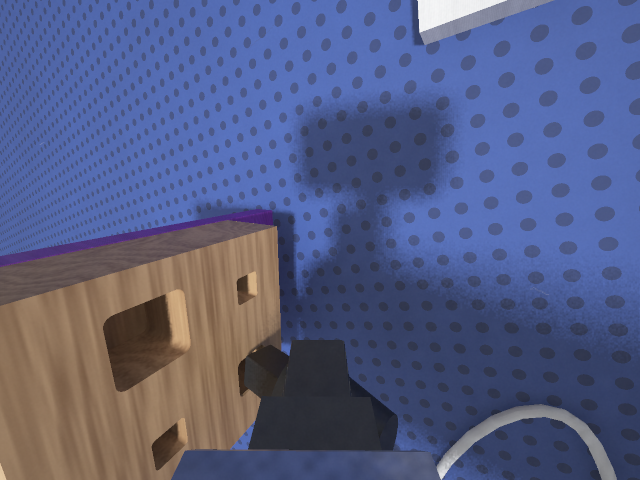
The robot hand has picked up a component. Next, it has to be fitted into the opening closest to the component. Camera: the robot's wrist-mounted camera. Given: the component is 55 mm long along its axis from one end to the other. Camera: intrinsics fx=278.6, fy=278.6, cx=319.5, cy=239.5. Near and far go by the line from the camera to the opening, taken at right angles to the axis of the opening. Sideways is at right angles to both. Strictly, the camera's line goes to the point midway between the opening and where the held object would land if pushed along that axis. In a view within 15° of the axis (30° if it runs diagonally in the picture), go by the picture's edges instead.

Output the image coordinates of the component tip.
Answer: (257, 363)
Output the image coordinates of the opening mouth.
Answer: (252, 369)
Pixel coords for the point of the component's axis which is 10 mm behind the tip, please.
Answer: (274, 375)
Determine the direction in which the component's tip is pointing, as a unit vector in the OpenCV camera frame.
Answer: [-0.78, -0.19, 0.60]
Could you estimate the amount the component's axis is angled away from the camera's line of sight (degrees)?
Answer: 52 degrees
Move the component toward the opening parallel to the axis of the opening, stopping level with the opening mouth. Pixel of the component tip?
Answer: (254, 362)
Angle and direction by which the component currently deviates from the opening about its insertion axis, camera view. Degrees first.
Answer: 7° clockwise
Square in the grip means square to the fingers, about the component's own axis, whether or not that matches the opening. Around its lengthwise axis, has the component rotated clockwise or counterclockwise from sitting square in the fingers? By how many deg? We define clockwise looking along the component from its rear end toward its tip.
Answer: Clockwise, 7 degrees
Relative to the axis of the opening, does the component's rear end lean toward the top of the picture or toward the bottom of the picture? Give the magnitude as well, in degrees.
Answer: Down, 9 degrees
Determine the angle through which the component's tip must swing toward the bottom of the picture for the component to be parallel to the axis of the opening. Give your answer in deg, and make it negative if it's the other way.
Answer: 9
